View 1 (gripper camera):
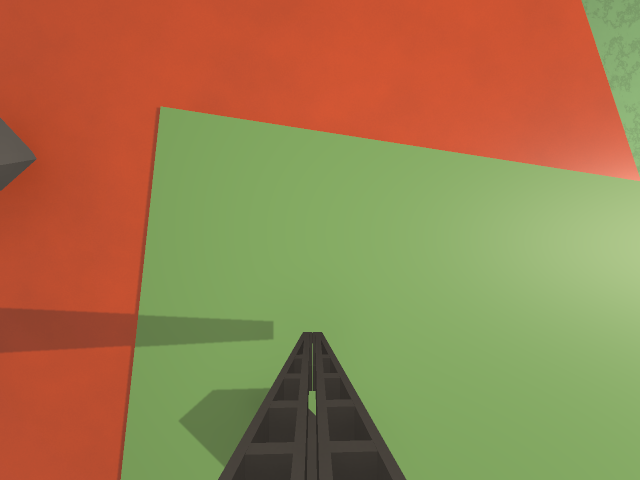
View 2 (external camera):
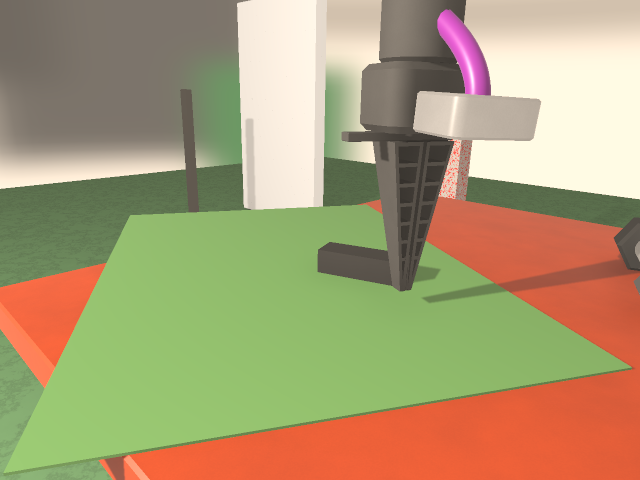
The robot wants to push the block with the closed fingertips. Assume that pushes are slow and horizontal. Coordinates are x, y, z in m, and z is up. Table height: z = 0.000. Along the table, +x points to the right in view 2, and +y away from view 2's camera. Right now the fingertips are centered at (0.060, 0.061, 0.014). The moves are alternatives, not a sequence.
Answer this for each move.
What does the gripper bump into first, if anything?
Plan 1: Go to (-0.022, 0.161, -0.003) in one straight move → The block
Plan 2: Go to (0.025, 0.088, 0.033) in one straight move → Nothing
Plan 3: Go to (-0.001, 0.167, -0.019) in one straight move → The block
